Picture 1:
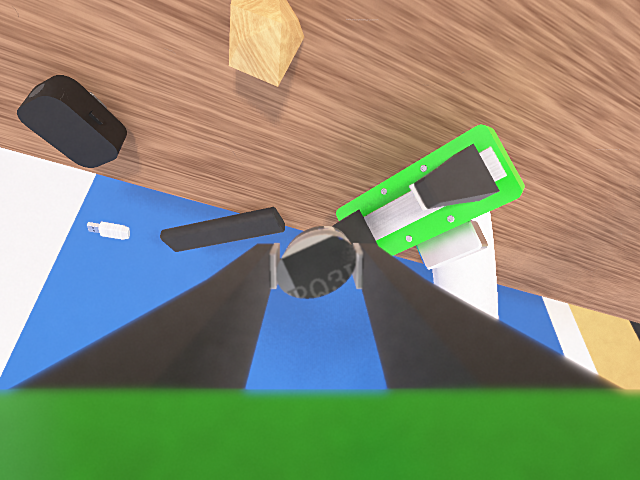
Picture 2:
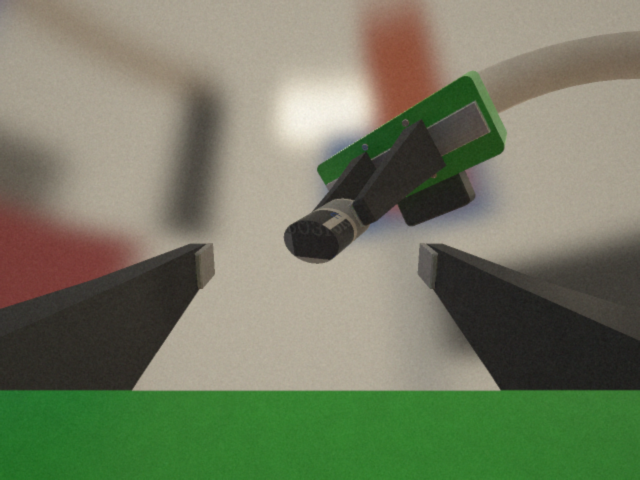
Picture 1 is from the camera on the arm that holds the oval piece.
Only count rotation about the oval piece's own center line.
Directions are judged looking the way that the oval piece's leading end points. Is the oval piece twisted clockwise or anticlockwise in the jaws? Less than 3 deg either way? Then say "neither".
anticlockwise
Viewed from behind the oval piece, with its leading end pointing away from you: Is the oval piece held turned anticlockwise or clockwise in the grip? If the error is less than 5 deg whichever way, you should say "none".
anticlockwise
